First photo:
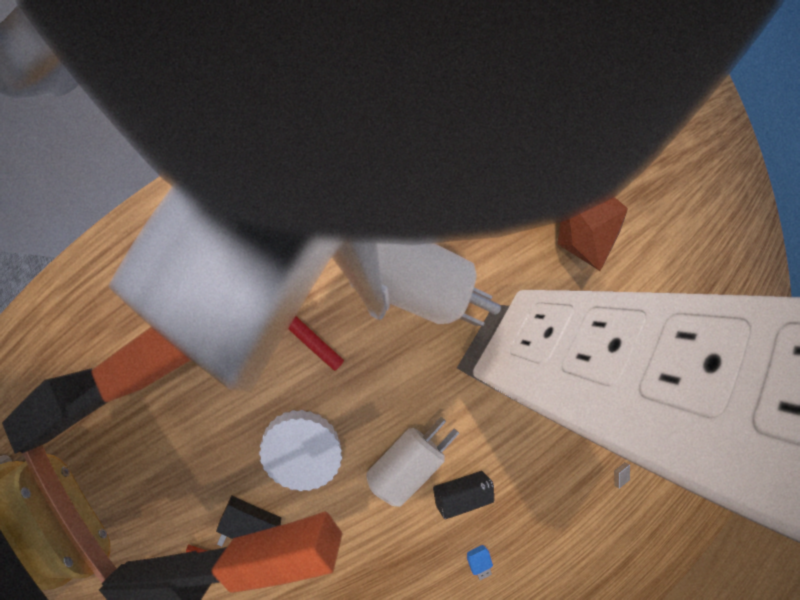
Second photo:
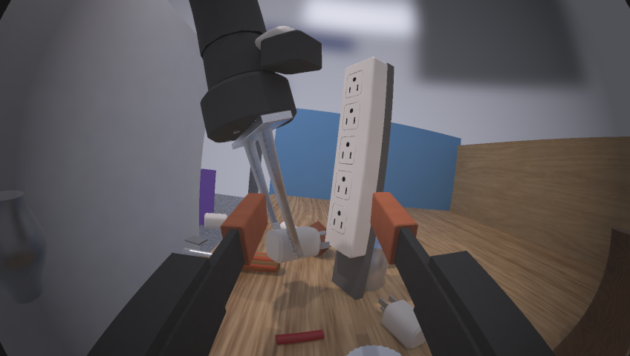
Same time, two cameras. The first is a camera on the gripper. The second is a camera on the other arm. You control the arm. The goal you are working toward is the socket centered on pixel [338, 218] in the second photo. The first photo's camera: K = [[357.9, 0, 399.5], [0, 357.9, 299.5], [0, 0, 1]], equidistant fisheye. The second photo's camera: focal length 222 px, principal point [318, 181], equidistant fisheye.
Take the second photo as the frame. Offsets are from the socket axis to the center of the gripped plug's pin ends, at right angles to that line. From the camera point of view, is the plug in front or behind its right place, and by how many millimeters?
Behind, 6.6 mm
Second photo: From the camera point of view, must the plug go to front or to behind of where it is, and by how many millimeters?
To front, 6.6 mm
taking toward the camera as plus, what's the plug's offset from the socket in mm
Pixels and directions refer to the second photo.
-6.6 mm
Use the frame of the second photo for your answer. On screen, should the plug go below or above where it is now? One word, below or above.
above
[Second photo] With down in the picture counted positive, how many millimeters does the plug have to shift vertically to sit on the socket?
-19.6 mm
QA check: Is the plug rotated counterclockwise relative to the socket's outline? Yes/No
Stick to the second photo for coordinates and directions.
Yes
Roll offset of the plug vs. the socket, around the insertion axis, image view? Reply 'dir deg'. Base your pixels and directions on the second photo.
ccw 9
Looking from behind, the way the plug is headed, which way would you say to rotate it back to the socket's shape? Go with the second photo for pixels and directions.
Clockwise.
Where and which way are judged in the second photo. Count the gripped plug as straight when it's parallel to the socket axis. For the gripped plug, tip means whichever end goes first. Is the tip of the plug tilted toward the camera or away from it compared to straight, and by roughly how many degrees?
Away from the camera, 9°
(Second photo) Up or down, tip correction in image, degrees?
Down 3°
